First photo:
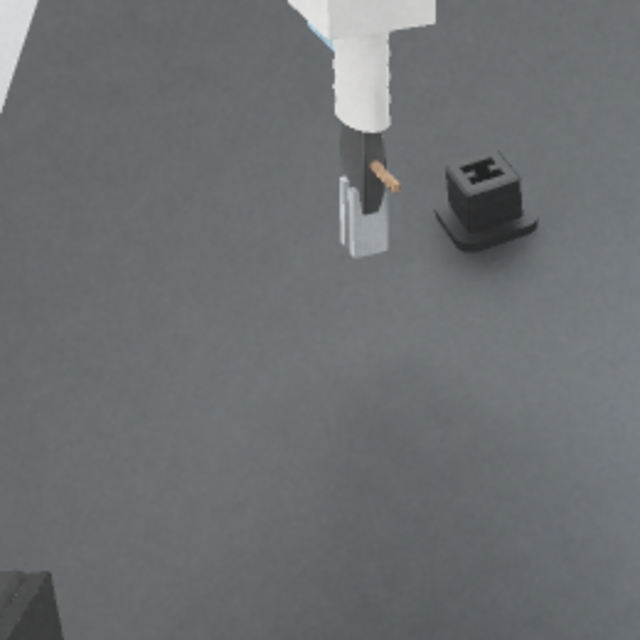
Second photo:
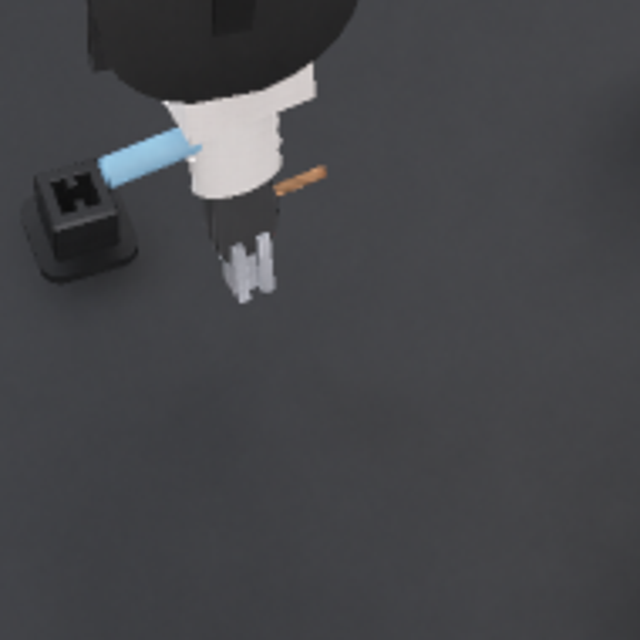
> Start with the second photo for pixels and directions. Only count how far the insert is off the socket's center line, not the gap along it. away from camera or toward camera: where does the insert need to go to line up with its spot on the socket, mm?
away from camera, 15.2 mm

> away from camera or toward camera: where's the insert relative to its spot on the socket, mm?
toward camera, 15.2 mm

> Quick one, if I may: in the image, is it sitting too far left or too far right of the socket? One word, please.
right

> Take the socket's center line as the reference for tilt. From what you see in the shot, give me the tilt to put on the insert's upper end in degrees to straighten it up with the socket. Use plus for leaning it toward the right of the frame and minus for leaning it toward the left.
7°

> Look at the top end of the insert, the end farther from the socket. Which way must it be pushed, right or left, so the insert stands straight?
Right

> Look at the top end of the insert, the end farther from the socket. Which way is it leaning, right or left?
Left

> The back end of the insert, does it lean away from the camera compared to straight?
Yes
